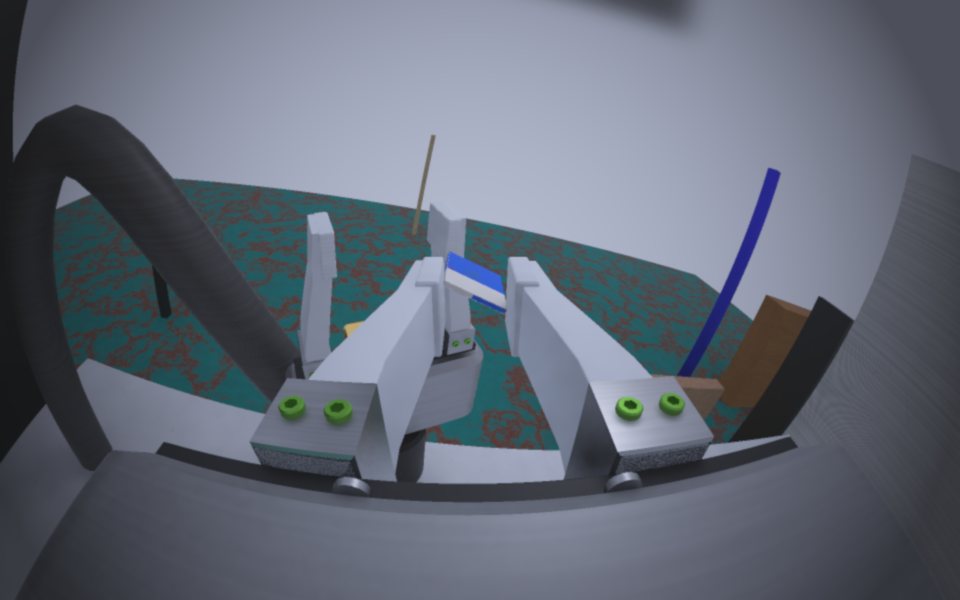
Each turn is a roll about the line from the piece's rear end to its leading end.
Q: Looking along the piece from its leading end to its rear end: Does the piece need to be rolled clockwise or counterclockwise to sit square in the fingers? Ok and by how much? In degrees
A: Clockwise, 27°
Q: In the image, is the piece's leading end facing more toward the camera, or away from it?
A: Away
